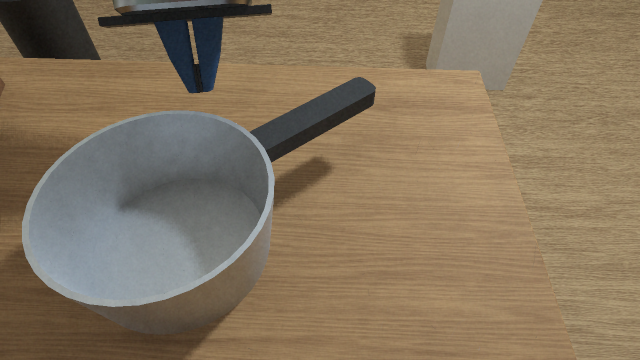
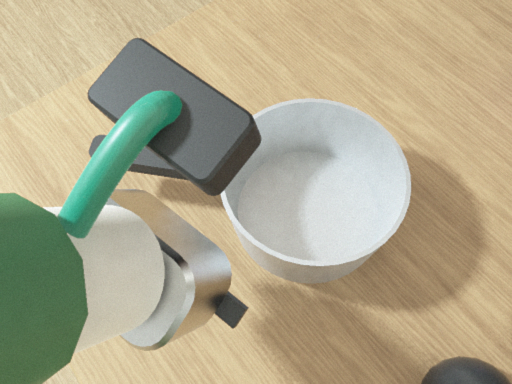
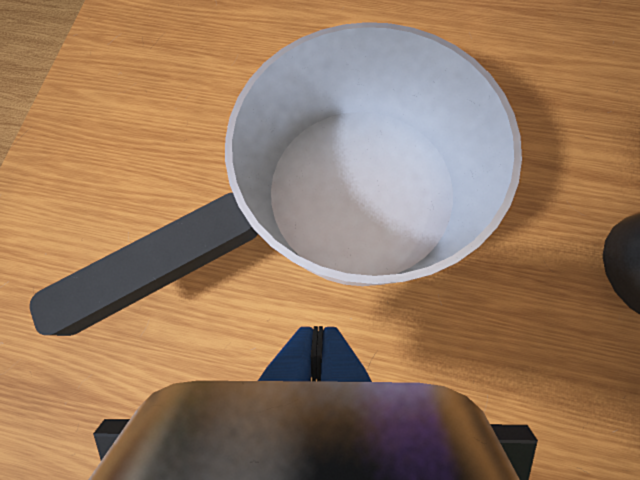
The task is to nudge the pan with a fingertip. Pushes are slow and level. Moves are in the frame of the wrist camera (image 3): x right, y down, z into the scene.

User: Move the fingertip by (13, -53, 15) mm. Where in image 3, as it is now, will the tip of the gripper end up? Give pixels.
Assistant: (346, 216)

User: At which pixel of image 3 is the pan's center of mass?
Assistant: (354, 180)

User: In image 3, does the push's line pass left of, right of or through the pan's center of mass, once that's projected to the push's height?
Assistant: Through it

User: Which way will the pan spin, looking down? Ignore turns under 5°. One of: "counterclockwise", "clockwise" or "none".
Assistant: none

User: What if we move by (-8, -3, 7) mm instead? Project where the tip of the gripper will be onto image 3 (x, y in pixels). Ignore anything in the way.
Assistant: (300, 327)
